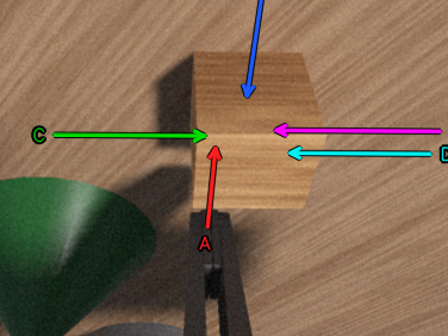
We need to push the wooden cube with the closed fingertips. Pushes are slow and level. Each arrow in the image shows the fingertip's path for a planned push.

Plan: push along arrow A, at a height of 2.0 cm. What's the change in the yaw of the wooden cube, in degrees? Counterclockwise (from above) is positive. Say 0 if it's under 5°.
-34
